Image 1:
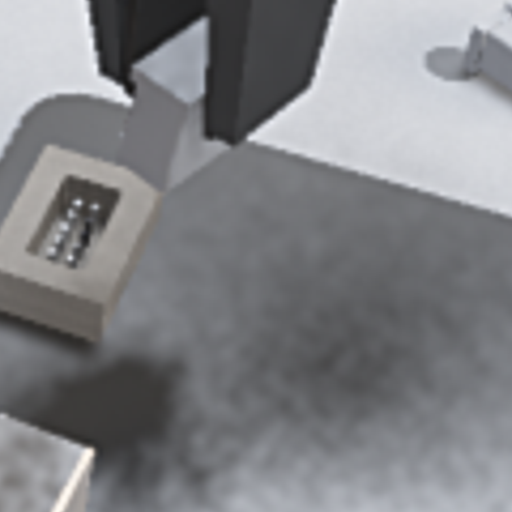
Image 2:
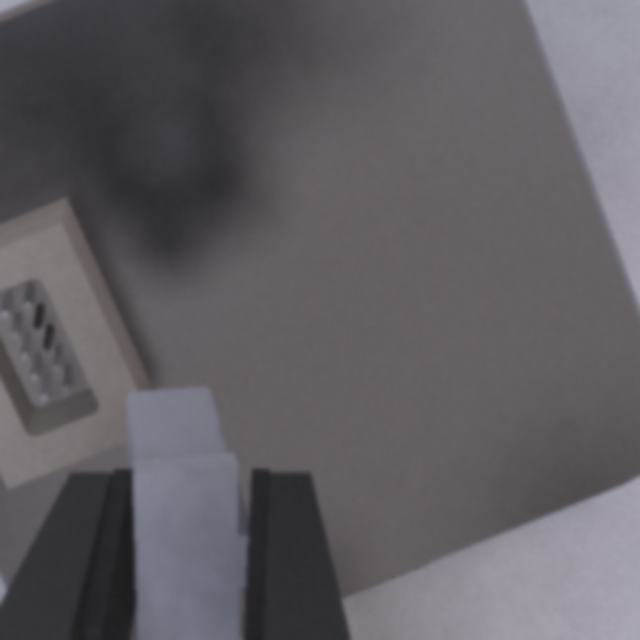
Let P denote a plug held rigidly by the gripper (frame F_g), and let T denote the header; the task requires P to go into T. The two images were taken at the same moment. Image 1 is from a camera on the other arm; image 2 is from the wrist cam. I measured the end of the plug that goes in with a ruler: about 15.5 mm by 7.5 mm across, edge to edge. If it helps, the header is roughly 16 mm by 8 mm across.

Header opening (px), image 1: (74, 221)
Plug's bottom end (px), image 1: (179, 148)
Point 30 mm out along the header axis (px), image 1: (95, 51)
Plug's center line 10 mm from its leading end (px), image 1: (197, 90)
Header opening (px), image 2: (34, 358)
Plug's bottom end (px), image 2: (170, 470)
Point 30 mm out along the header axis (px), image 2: (3, 517)
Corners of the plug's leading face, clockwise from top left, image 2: (125, 391), (211, 384), (213, 548), (129, 556)
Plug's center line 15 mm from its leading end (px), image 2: (186, 561)
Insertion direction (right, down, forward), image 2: [-0.08, -0.19, 0.98]
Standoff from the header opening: 23.3 mm
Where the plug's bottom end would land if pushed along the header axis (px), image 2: (170, 354)
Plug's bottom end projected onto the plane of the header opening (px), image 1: (158, 278)
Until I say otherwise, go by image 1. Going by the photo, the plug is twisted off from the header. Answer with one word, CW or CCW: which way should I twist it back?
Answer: CCW
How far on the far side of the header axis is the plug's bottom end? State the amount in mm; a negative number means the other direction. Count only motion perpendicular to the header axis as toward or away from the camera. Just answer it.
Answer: -7.8
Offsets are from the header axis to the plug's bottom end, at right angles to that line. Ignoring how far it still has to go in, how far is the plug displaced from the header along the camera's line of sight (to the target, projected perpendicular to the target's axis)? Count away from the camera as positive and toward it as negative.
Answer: -7.8 mm
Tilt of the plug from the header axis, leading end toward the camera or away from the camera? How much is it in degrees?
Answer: Away, 1°
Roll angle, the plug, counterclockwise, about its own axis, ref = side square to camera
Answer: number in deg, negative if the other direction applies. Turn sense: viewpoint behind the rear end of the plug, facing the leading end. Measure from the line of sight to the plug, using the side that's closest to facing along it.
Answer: -28
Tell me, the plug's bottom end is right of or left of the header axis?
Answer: Right
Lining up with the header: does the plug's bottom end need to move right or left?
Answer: Left
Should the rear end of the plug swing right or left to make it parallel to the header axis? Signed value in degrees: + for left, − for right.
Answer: 5
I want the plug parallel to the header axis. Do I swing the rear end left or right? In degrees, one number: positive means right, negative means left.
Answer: -5
